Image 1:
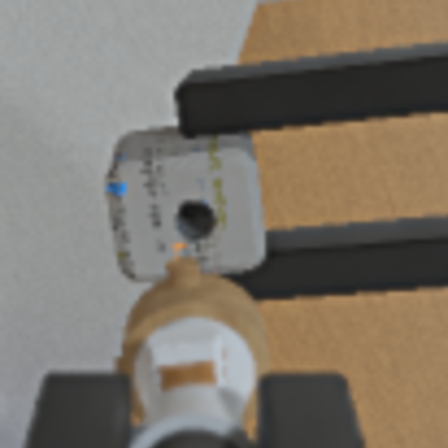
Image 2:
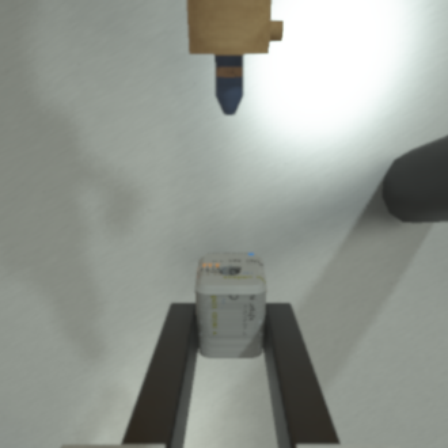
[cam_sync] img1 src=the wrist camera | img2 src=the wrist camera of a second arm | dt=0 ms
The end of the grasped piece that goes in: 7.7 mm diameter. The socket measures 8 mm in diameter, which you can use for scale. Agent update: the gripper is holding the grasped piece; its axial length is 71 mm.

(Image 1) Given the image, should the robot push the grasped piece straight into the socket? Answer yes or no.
Yes. It's lined up and straight, so push it straight in.
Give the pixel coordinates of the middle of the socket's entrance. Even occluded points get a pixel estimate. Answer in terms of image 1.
[195, 221]
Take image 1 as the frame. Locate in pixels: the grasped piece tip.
[194, 307]
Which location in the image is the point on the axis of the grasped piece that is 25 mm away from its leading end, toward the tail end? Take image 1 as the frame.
[194, 368]
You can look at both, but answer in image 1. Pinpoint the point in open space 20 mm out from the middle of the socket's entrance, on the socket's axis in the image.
[195, 252]
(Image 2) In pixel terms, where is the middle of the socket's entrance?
[229, 270]
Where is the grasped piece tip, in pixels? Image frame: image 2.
[229, 114]
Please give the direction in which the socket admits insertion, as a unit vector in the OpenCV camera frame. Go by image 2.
[0.00, 0.81, 0.58]
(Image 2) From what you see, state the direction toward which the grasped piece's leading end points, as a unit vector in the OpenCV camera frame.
[0.00, 0.81, 0.58]
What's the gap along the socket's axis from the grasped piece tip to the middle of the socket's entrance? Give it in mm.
49.5 mm
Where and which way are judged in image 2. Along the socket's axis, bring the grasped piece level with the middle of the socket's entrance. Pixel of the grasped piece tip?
[229, 270]
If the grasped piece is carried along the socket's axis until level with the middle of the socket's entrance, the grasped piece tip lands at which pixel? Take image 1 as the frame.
[195, 221]
